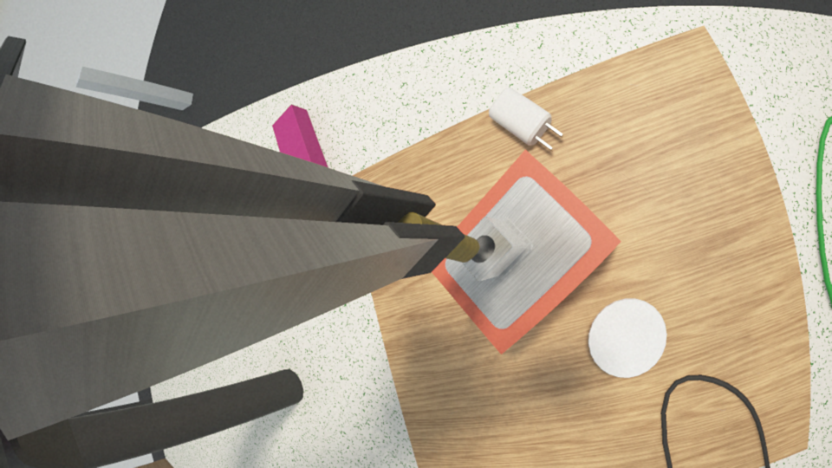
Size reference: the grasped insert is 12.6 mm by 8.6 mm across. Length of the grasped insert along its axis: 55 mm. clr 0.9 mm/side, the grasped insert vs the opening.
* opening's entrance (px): (481, 249)
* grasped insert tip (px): (467, 250)
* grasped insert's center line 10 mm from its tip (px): (459, 247)
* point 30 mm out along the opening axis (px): (455, 250)
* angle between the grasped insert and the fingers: 9°
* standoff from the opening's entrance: 8.8 mm
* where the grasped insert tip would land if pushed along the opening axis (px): (474, 249)

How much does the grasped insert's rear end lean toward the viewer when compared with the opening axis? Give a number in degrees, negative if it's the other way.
+2

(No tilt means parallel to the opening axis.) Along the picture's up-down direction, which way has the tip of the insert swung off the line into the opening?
Downward

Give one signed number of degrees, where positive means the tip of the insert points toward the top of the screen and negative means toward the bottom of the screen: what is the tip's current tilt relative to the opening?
-8

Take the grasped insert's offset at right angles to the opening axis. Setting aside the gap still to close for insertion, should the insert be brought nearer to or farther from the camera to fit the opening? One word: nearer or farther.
nearer
